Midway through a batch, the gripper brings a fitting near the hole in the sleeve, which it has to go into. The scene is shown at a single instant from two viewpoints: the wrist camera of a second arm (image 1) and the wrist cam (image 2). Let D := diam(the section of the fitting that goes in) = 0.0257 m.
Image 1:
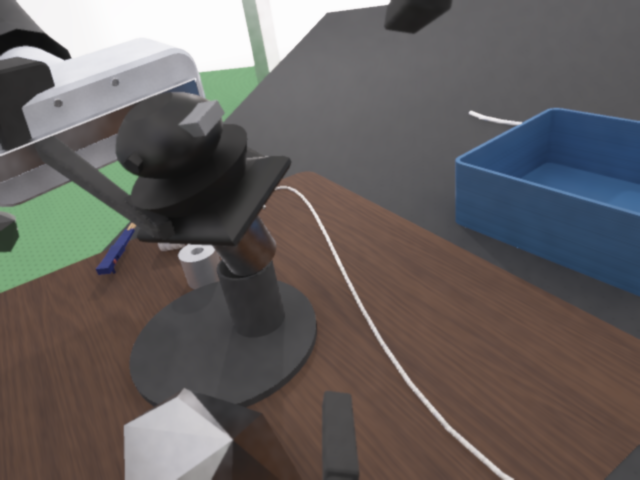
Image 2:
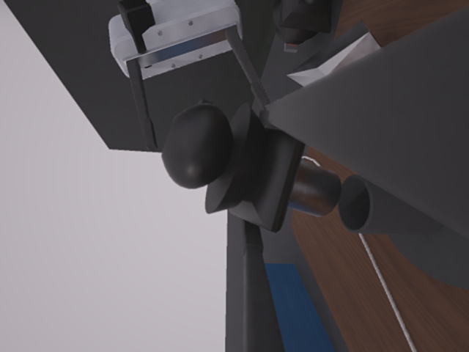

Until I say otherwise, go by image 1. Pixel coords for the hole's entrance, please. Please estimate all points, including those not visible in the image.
(244, 263)

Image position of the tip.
(253, 256)

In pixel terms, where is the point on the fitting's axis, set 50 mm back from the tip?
(198, 178)

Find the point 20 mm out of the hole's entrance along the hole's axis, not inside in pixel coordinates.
(235, 230)

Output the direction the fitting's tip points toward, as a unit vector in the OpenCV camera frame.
[0.39, 0.69, 0.62]

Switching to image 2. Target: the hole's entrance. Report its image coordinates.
(352, 203)

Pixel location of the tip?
(325, 194)

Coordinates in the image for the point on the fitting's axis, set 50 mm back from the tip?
(240, 163)

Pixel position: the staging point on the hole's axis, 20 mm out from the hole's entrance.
(314, 201)

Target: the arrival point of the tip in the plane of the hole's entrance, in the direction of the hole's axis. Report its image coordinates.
(340, 194)

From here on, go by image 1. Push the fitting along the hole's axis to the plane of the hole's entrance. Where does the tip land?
(257, 271)

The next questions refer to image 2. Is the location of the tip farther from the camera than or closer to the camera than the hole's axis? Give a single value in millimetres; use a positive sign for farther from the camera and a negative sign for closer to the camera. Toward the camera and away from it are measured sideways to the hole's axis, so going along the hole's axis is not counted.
+11

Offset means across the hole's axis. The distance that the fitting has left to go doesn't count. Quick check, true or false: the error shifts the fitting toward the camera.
False

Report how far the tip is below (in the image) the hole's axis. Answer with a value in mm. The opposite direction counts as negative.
-4

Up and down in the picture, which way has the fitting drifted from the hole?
Up

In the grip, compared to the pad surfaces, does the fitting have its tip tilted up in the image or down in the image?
down

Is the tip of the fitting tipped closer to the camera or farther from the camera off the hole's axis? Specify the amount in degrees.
farther, 9 degrees
